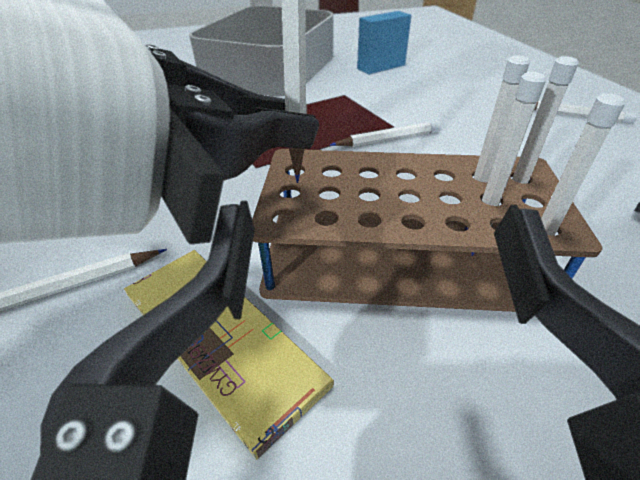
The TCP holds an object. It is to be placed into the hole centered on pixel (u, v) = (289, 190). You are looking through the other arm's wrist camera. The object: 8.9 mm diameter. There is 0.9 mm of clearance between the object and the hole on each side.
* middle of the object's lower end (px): (297, 182)
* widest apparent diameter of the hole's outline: 22 px
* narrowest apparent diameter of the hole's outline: 12 px
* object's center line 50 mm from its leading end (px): (294, 66)
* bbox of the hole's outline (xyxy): [278, 184, 300, 197]
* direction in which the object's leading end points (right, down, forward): [-0.02, 0.85, 0.53]
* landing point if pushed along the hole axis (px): (298, 198)
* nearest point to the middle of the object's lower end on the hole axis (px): (288, 175)

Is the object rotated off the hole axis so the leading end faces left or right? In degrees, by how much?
left, 3°

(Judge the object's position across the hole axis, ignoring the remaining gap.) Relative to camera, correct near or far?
Far

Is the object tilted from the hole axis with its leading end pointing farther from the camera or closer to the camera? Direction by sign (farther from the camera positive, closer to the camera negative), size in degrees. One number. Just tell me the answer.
-10
